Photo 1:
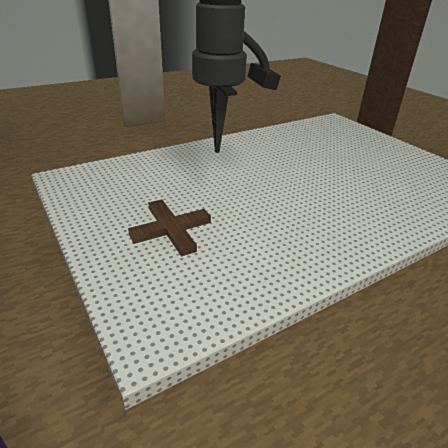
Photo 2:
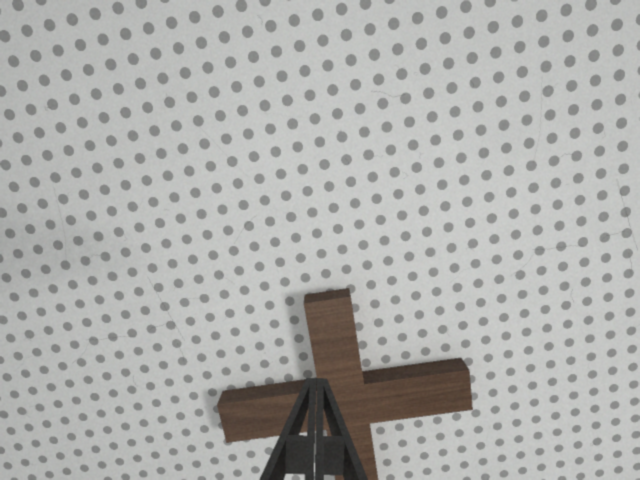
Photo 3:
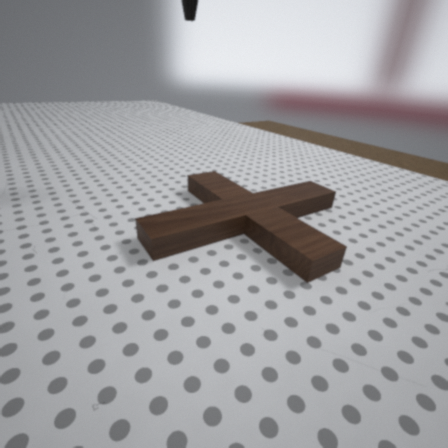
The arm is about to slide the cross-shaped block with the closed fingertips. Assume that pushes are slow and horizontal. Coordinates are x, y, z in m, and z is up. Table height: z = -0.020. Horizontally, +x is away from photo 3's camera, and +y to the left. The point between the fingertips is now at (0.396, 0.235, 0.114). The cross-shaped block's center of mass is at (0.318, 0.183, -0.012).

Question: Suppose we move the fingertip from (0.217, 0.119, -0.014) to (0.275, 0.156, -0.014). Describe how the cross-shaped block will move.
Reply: It slides along with almost no turn.
